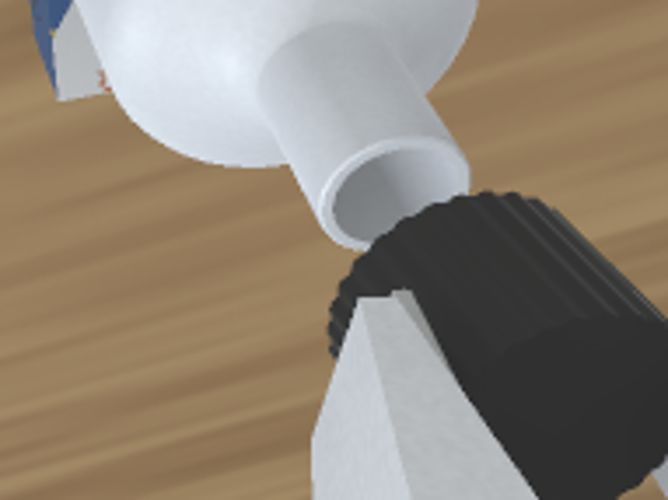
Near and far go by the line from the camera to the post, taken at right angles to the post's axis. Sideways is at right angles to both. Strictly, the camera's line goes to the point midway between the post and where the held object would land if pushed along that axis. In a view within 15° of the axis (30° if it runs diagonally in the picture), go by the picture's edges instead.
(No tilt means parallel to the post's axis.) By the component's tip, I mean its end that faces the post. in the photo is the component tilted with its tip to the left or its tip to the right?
left
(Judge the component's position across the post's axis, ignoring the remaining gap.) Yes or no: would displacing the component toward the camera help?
Yes
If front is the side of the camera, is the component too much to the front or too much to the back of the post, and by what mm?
Too much to the back, 2.3 mm.
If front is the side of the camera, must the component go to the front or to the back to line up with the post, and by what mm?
To the front, 2.3 mm.
